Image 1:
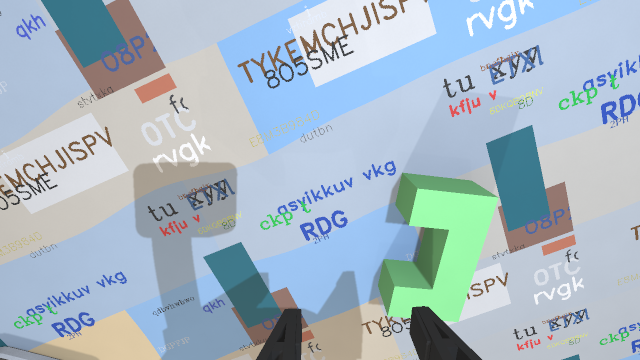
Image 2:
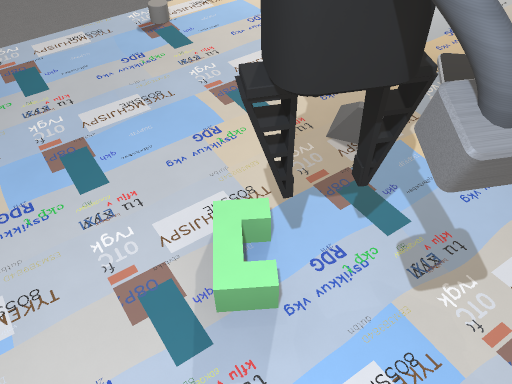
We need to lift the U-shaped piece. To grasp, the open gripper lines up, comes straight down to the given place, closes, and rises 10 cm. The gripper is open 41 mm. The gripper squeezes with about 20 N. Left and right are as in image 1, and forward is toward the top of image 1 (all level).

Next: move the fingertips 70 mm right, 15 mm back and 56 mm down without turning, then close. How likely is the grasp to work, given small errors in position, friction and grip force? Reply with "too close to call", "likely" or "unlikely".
too close to call
